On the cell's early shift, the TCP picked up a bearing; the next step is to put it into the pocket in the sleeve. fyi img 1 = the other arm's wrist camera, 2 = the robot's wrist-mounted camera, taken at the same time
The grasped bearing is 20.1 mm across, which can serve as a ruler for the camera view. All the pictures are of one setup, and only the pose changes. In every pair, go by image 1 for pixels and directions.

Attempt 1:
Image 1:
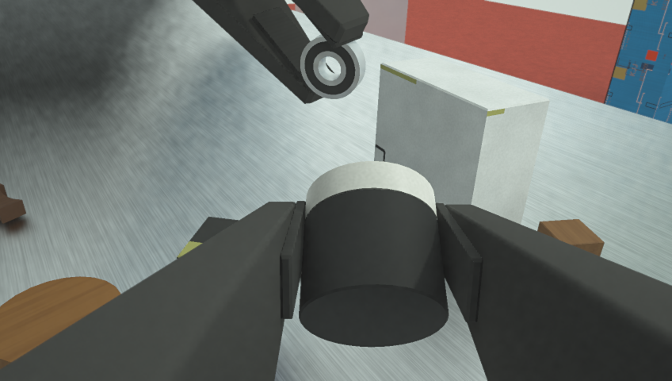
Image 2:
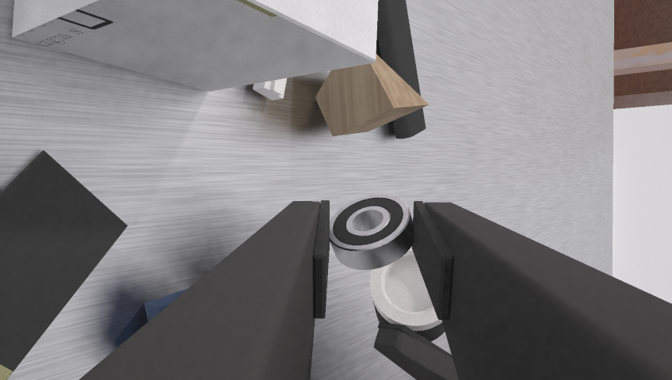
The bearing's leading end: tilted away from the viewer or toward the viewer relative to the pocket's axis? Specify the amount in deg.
toward, 20 deg
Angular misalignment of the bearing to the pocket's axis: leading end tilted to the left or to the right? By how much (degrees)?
left, 20 deg
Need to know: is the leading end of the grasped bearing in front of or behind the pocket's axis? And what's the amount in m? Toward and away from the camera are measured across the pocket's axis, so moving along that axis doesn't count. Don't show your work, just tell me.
behind, 0.0065 m
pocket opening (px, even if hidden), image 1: (369, 202)

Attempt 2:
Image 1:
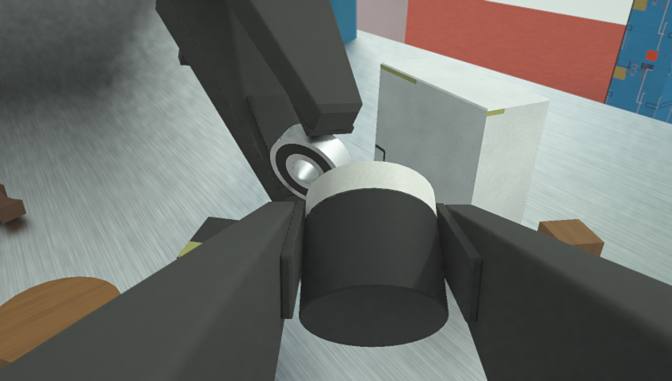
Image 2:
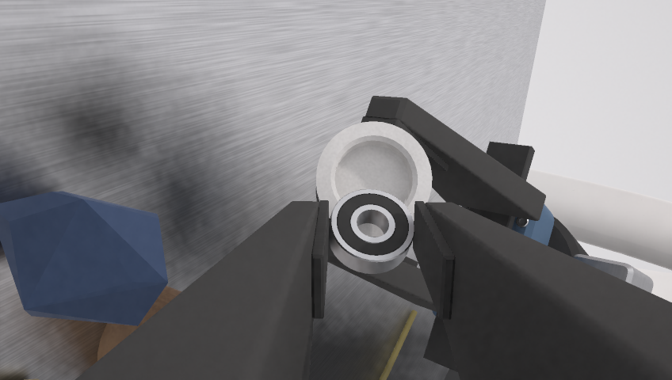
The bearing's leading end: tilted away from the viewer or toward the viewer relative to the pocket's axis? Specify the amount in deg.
toward, 6 deg
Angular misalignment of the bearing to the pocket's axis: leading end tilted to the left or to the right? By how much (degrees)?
left, 27 deg
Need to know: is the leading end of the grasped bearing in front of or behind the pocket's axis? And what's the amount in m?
in front, 0.0028 m
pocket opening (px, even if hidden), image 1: (369, 202)

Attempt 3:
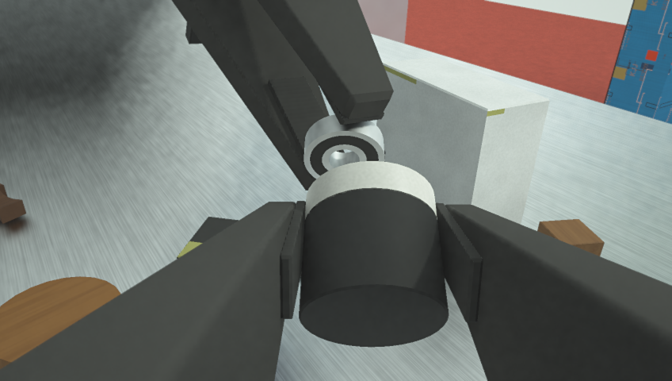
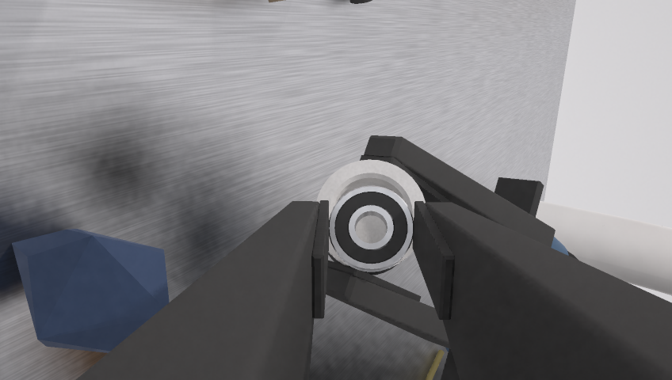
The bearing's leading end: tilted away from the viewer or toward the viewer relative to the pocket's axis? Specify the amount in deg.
toward, 2 deg
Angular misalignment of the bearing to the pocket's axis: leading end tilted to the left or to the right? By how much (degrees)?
right, 1 deg
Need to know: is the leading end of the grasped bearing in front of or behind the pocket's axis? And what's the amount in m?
in front, 0.0018 m
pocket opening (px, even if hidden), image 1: (369, 202)

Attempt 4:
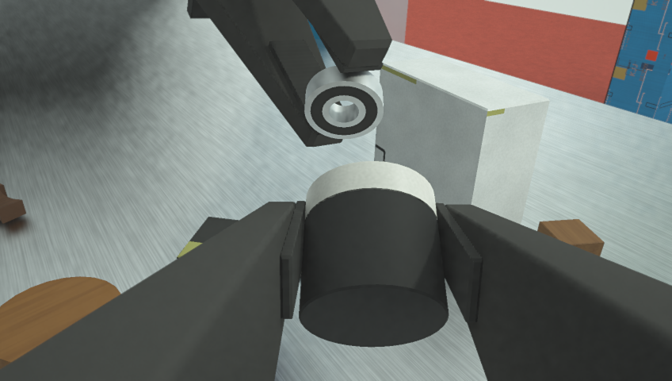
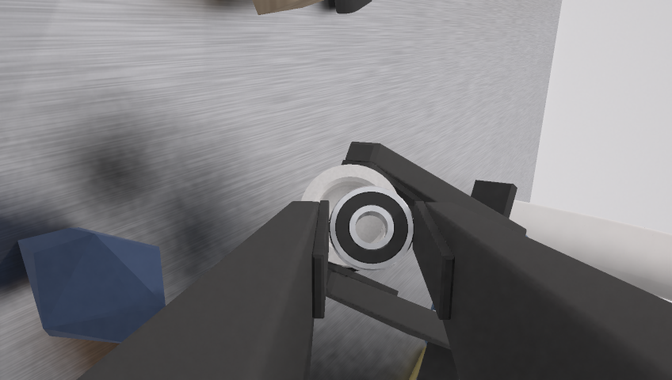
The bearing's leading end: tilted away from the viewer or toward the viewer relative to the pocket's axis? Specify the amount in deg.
0 deg
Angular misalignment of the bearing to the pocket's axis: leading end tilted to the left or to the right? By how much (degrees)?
0 deg
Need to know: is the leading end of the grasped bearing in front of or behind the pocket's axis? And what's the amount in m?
in front, 0.0069 m
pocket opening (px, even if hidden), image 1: (369, 202)
